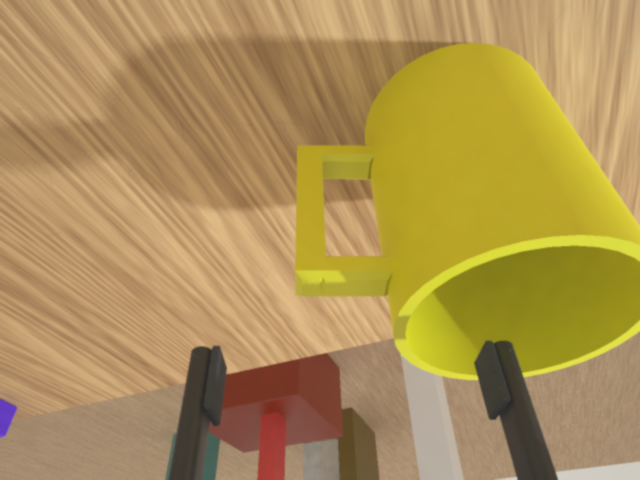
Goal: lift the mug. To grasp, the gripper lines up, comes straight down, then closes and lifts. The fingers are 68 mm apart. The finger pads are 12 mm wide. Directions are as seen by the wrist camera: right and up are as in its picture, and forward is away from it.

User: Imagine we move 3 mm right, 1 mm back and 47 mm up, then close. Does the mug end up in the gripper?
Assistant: No.

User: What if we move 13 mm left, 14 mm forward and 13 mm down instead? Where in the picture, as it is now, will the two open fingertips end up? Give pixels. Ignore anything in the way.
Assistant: (189, 390) and (418, 385)

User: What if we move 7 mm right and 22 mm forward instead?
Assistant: (262, 338) and (477, 334)
